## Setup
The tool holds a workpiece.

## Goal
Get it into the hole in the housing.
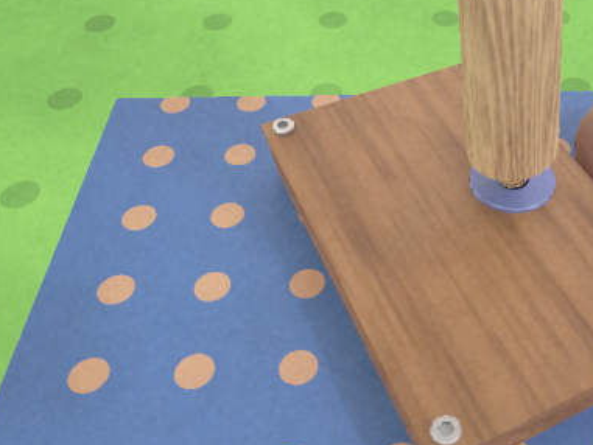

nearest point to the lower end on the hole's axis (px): (513, 170)
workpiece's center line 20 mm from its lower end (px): (511, 111)
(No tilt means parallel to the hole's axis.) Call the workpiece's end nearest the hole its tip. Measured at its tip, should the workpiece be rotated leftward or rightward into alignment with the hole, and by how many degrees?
Leftward, 7°
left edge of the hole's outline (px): (495, 174)
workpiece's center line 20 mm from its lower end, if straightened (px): (523, 109)
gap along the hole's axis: 0.0022 m
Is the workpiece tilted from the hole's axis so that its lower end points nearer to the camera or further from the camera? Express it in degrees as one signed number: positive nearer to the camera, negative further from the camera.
-3
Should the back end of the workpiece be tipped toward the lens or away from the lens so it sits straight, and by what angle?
Away from the lens, 3°
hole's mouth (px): (512, 177)
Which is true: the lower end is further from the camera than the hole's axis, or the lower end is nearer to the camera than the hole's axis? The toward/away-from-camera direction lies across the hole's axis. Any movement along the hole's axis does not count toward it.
nearer
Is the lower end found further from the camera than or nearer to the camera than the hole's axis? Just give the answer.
nearer
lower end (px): (512, 177)
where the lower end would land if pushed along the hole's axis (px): (511, 183)
